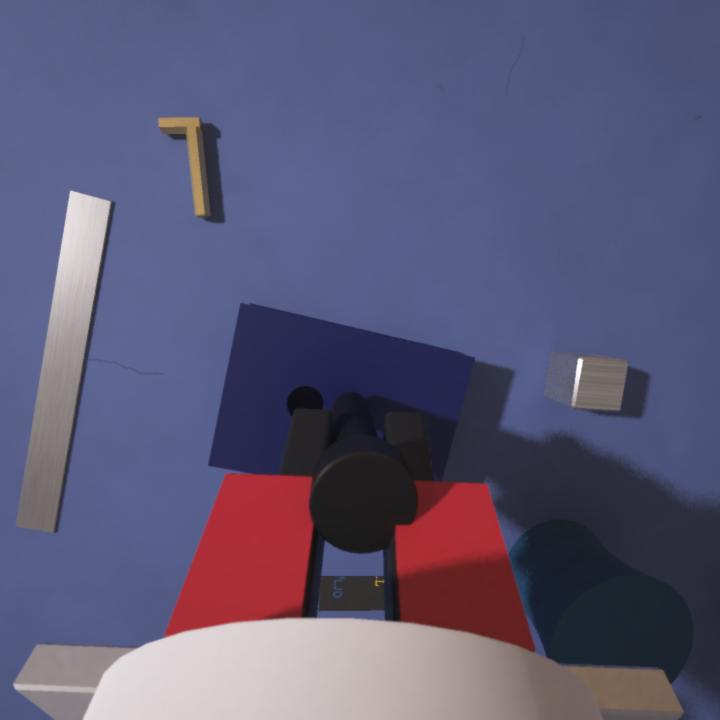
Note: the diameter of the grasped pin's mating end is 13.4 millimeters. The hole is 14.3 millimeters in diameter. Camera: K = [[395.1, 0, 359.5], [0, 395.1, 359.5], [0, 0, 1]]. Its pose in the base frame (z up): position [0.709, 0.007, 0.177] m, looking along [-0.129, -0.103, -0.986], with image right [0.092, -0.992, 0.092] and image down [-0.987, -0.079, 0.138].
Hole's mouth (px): (305, 403)
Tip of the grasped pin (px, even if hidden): (350, 407)
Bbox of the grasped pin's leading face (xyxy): [336, 394, 363, 420]
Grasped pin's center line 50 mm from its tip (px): (357, 460)
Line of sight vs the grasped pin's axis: 15°
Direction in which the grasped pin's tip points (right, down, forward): [-0.06, -0.14, 0.99]
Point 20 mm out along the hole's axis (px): (302, 418)

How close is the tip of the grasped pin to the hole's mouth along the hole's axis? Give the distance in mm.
Hard to tell when looking along the axis: about 3 to 19 mm. A look from the side would settle it.
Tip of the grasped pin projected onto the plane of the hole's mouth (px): (349, 403)
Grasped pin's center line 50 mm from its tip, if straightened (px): (363, 458)

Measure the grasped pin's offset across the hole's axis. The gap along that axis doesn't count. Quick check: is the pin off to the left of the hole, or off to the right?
It's off to the right.

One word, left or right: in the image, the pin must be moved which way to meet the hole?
left

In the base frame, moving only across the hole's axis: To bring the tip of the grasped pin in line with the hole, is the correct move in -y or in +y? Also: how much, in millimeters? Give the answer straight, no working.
+y, 17.2 mm

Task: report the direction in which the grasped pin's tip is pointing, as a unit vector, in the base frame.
[0.01, -0.03, -1.00]

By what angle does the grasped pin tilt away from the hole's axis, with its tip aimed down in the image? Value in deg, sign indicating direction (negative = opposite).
0

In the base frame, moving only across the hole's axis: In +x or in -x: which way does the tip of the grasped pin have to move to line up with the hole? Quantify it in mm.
-x, 1.2 mm

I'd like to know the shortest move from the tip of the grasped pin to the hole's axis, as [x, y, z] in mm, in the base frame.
[-1.2, 17.2, 0.0]

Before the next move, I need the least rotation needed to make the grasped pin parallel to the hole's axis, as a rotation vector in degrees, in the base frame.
[2, 1, 0]

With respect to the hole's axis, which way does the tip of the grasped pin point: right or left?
Right

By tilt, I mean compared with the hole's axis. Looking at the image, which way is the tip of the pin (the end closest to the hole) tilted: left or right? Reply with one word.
right
